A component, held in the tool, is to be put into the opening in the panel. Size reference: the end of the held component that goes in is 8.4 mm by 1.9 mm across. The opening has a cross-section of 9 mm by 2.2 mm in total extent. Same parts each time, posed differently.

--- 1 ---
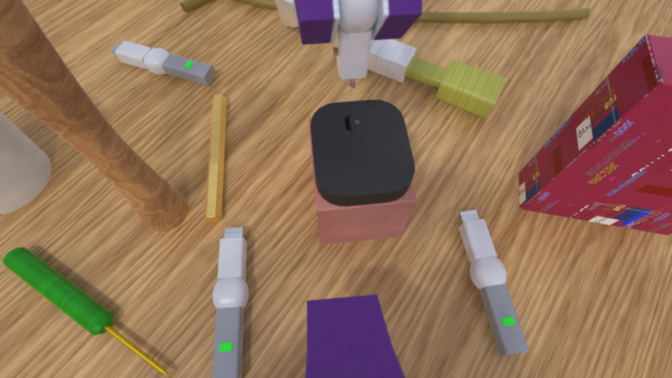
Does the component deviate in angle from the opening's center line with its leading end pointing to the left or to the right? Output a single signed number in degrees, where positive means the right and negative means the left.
0
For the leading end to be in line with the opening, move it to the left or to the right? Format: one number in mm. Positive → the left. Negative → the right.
0.0
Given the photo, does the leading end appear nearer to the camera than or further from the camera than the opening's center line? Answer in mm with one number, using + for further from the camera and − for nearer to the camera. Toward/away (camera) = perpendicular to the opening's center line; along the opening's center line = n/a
0.0
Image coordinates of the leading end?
(350,79)
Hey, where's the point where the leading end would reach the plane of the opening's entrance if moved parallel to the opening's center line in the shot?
(347,123)

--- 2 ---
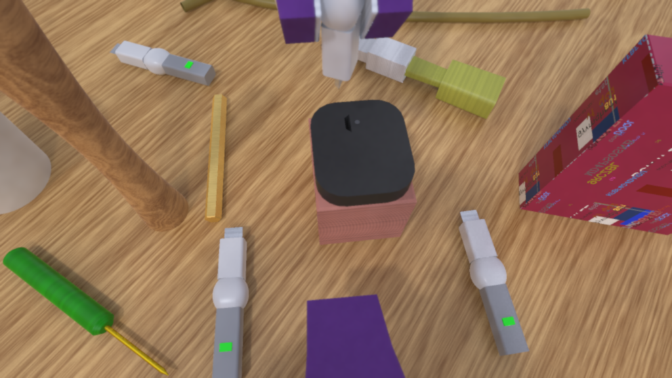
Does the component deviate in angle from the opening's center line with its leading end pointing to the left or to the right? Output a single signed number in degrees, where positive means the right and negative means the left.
0
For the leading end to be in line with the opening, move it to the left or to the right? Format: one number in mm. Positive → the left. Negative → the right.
-3.7
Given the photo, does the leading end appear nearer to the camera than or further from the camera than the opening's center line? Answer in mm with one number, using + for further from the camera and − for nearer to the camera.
-3.5
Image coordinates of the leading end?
(339,80)
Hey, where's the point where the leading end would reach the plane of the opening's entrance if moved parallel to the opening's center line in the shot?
(338,129)

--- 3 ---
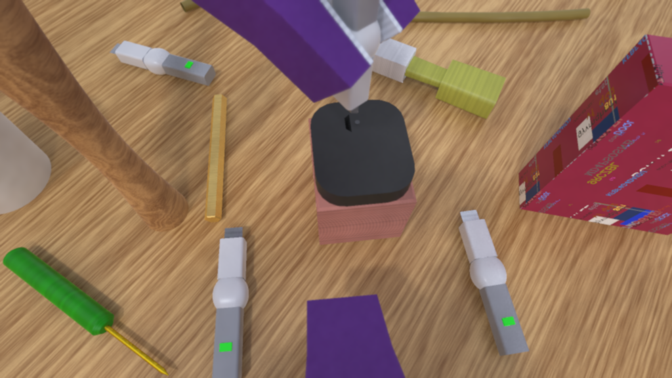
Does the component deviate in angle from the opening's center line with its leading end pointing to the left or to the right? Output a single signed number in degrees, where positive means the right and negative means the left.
0
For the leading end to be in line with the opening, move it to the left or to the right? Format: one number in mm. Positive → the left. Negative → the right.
-0.2
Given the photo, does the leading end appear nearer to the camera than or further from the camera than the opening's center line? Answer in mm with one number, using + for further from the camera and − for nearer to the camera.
-8.3
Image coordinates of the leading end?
(348,107)
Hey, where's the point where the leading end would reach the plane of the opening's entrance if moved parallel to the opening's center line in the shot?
(346,140)

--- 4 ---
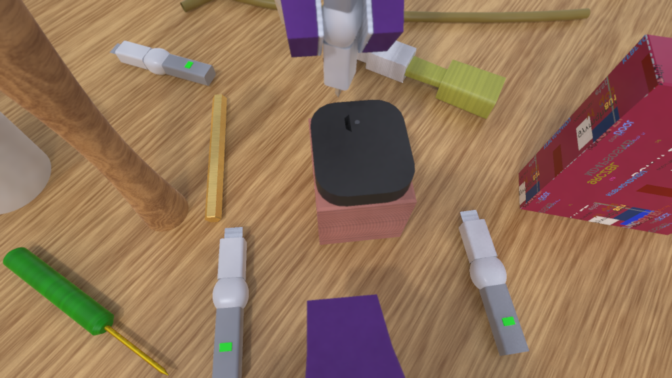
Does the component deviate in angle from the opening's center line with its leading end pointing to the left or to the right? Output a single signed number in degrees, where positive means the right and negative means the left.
0
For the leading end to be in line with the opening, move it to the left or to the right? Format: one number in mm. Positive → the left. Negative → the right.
-3.8
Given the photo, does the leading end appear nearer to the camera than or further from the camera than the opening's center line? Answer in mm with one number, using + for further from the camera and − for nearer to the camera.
3.3
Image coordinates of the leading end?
(339,89)
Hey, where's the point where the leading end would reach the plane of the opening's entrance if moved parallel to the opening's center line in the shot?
(338,116)

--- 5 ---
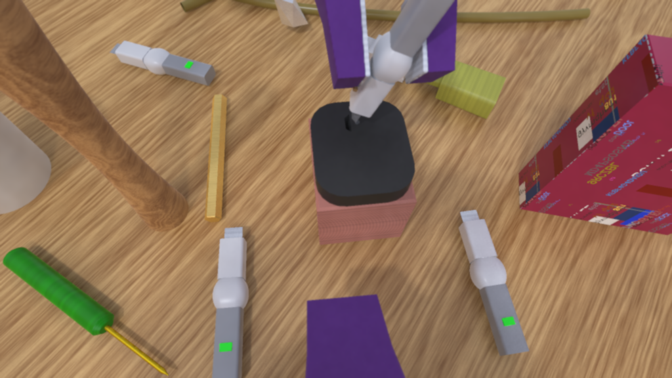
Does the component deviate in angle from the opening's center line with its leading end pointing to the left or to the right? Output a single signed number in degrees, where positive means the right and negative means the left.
-21
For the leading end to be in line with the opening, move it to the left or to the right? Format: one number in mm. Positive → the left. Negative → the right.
2.2
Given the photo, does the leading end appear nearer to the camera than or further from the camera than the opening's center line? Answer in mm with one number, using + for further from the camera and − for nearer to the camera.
1.6
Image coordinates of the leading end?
(353,114)
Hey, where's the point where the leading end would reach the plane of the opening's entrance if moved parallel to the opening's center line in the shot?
(353,120)
